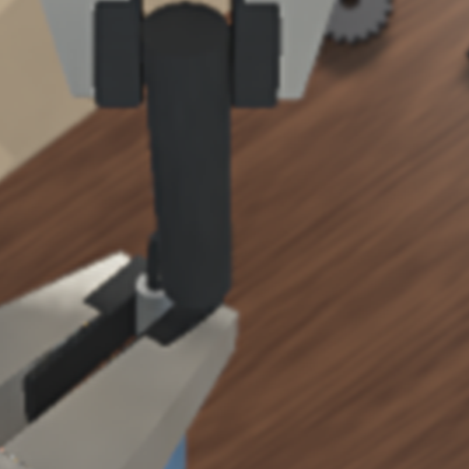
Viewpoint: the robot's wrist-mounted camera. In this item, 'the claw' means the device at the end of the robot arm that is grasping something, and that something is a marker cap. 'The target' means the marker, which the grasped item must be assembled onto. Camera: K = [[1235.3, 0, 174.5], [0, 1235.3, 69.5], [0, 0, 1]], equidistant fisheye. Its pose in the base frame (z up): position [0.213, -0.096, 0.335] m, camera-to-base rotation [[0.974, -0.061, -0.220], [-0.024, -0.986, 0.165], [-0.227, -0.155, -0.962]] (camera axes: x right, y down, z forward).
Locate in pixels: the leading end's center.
[196, 281]

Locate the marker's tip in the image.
[154, 236]

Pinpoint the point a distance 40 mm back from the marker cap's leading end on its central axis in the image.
[185, 57]

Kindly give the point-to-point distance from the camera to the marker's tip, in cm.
17.6 cm

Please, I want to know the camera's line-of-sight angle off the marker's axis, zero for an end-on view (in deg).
49 degrees

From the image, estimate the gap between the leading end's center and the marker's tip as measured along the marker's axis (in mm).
1.3 mm

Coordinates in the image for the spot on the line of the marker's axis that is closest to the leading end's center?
[154, 229]

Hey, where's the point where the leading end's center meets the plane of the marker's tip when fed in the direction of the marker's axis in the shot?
[196, 288]

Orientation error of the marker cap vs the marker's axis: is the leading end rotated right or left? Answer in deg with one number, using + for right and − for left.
2

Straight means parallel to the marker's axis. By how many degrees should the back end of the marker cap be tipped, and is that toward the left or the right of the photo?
2°, toward the right.

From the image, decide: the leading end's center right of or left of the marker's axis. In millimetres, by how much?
Right, 5.8 mm

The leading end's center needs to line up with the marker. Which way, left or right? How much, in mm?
Left, 5.8 mm

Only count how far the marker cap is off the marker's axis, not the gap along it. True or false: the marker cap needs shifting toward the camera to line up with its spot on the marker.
False

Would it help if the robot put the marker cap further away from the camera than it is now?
Yes

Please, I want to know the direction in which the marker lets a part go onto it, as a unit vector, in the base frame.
[-0.17, -0.73, -0.66]

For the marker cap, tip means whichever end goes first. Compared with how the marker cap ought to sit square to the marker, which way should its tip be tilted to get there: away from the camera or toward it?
Toward it

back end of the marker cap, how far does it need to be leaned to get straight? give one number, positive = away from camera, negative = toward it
+8°

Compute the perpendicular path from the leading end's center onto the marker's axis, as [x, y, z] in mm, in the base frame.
[-7.2, 7.5, -6.4]
